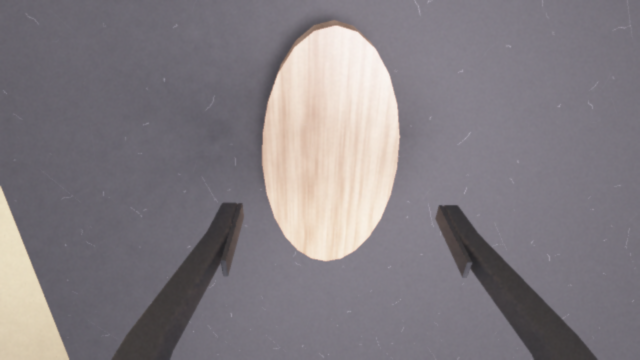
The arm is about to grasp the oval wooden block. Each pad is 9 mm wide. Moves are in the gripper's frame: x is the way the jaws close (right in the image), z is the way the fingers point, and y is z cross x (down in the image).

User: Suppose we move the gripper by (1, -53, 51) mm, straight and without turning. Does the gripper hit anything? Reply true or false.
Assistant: false
